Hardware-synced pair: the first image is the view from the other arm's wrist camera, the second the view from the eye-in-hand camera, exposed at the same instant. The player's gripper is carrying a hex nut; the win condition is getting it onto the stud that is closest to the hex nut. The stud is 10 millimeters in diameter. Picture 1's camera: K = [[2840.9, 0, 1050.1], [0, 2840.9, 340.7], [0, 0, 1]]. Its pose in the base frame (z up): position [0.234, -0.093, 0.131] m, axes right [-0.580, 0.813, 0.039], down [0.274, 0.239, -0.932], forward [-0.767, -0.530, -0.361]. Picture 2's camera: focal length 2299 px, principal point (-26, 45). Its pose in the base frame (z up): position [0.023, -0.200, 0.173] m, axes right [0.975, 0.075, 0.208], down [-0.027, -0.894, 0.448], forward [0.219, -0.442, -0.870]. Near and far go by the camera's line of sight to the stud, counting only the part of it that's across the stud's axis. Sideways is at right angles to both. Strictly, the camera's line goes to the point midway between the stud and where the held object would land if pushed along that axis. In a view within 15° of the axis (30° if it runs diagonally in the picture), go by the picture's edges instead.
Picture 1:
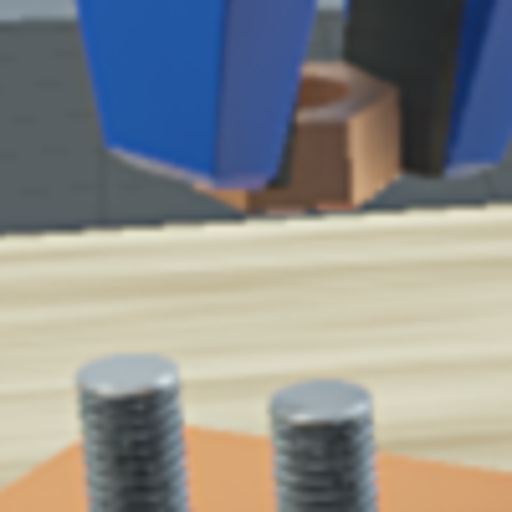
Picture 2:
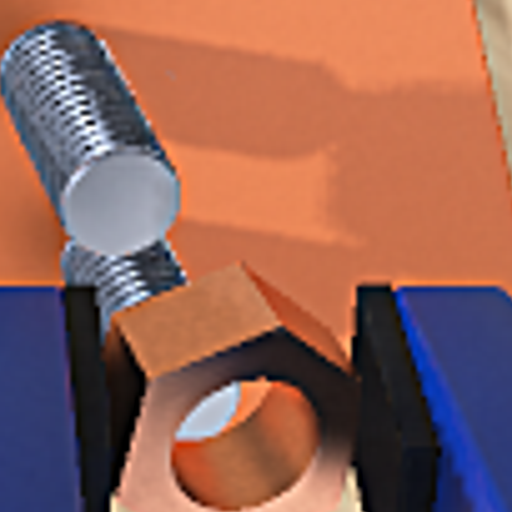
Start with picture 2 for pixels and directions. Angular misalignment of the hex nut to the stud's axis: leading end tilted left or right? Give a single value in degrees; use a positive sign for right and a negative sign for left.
-2

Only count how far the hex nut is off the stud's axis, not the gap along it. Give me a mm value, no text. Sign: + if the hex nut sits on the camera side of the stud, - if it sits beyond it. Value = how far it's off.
-1.2

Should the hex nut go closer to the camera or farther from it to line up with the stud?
Closer
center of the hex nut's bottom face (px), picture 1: (296, 181)
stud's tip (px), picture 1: (320, 397)
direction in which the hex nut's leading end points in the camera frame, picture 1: [-0.05, 0.92, 0.40]
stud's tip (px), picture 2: (122, 205)
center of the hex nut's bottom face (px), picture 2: (203, 376)
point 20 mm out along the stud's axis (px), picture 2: (198, 353)
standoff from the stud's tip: 21.0 mm
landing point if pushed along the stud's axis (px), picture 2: (123, 219)
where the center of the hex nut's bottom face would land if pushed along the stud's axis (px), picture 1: (309, 394)

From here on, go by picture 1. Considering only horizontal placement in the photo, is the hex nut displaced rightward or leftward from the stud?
It's displaced leftward.

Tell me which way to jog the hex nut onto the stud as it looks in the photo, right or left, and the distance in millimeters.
Right, 0.9 millimeters
